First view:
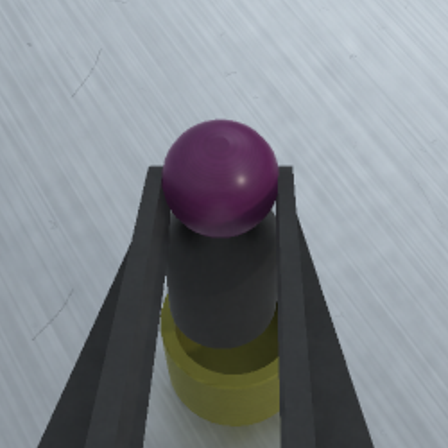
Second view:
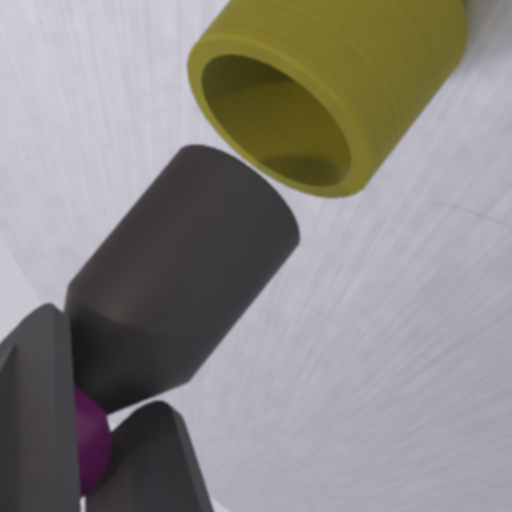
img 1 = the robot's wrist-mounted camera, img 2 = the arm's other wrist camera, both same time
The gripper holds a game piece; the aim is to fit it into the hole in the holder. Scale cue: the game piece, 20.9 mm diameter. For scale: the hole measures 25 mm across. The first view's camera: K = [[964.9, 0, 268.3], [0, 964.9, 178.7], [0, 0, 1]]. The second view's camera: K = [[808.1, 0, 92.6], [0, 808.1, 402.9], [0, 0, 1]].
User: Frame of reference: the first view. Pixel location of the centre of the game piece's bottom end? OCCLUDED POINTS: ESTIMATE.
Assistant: (222, 300)

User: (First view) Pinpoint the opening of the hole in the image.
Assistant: (234, 317)

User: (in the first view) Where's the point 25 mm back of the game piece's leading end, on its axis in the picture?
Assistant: (221, 235)

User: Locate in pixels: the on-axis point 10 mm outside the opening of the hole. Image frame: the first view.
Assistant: (233, 295)

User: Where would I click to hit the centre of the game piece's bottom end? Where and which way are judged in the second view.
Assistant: (239, 197)

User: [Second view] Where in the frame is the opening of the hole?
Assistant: (273, 124)

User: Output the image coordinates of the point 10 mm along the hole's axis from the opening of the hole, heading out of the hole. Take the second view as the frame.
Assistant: (230, 179)

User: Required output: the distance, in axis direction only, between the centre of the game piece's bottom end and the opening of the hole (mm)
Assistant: 12

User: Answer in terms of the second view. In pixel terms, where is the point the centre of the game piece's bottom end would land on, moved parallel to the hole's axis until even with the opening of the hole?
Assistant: (289, 132)

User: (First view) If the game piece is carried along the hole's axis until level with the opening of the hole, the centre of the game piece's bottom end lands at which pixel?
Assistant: (224, 326)

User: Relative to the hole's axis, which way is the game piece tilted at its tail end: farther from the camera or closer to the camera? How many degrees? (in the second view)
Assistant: 0 degrees

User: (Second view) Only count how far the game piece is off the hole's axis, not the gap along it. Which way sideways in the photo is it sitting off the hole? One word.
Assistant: right

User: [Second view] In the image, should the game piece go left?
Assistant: Yes

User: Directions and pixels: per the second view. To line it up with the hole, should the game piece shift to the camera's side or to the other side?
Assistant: the other side

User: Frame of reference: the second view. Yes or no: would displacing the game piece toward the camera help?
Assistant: No

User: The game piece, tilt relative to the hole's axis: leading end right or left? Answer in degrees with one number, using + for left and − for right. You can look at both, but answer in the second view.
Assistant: -1

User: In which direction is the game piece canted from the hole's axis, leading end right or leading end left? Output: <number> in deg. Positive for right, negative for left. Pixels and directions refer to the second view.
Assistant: 1
